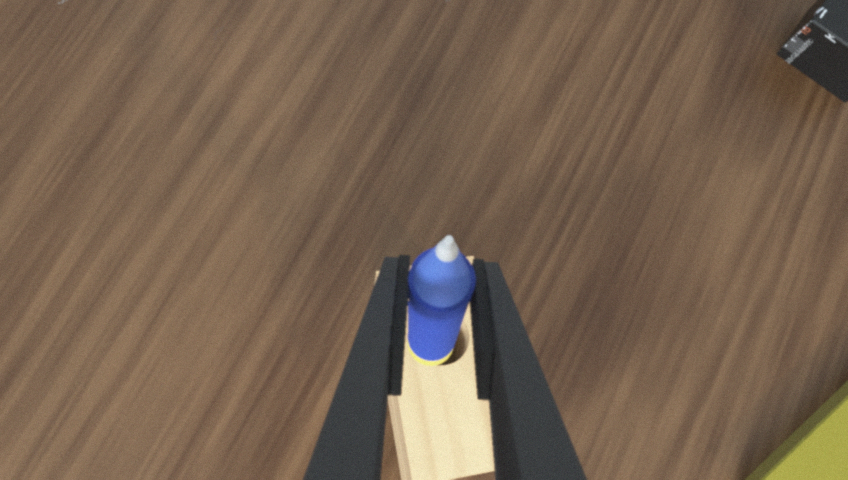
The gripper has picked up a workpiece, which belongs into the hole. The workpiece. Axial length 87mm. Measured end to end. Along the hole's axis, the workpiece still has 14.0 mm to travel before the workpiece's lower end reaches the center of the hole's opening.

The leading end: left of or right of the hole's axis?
Left
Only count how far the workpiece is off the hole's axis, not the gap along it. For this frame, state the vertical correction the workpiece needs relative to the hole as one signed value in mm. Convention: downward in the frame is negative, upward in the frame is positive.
+3.7 mm
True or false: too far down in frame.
True
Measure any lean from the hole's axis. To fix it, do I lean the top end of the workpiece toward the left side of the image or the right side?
Right side
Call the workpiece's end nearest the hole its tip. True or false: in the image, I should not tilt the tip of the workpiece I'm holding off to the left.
False
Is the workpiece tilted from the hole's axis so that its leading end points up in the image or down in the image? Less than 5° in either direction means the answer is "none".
none
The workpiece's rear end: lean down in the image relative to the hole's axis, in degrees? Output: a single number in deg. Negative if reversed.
-0.9
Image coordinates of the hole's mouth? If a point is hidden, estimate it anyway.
(441, 336)
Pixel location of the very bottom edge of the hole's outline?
(441, 365)
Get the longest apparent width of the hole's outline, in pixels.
57
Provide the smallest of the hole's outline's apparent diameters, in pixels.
56
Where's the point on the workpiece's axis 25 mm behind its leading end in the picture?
(434, 323)
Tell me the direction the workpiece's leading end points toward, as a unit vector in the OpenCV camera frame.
[-0.02, 0.29, 0.96]
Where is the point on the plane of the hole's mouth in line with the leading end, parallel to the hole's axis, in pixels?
(425, 351)
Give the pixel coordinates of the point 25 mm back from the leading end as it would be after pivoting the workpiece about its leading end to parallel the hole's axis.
(442, 325)
